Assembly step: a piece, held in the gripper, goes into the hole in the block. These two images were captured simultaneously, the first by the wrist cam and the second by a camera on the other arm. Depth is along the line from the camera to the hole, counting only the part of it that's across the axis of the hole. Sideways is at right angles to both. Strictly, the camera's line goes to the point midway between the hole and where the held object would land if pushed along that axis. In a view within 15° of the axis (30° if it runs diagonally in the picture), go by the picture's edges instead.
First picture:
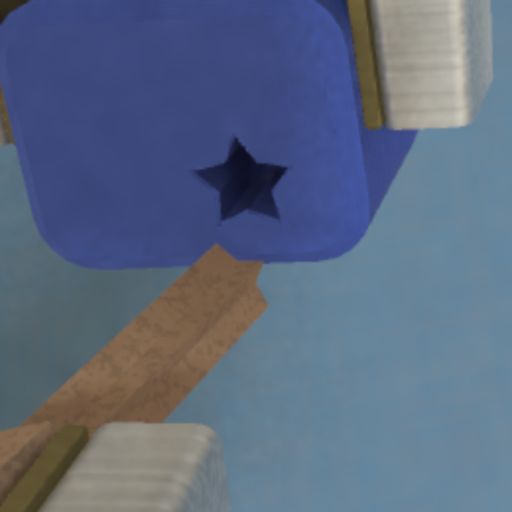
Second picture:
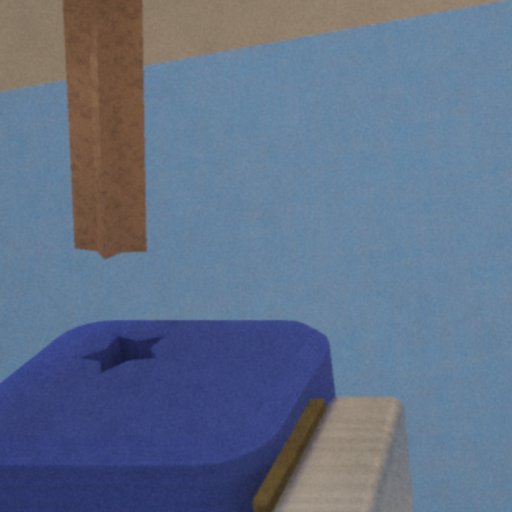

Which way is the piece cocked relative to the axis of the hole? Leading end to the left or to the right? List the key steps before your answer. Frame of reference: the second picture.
Leading end at [113, 246]
20 mm back along its center line: [108, 88]
If it were straight, that would be at [80, 86]
The difference has a component of 27.1 px to the right
At about 9.86 px/mm, that's 27.1 / 9.86 = 2.7 mm
Its rear end leans asin(2.7 / 20) = 8° that way, so its leading end points to the left
=> Left
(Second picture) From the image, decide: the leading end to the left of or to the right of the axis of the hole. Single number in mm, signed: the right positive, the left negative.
1.2
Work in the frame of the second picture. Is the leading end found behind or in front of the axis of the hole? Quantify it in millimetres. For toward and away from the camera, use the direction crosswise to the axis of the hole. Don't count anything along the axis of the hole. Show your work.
The second picture: leading end at [113, 246], hole at [123, 350]
The first picture: leading end at [233, 280], hole at [243, 184]
Let g be the gap along the axis, d the offset away from the second picture's camera, and s the offset to the right in the second picture
s ≈ 1.2 mm
In the second picture it looks 12.9 mm out along the axis: 0.9 g + 0.43 d = 12.9
In the first picture it looks 4.9 mm across the axis (right is positive): 0.96 d - 0.26 s = 4.9
Solving: g = 11.7 mm, d = 5.4 mm
=> Behind, 5.4 mm
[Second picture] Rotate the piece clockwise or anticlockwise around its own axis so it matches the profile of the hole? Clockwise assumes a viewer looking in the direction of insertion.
Clockwise
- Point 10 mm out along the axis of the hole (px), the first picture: [211, 225]
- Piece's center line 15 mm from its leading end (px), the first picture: [154, 360]
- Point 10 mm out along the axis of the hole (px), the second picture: [108, 275]
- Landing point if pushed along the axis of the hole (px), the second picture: [131, 330]
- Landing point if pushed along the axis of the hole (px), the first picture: [268, 230]
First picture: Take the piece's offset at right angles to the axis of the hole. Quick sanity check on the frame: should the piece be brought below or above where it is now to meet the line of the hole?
Above
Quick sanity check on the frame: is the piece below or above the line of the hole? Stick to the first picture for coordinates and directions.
Below
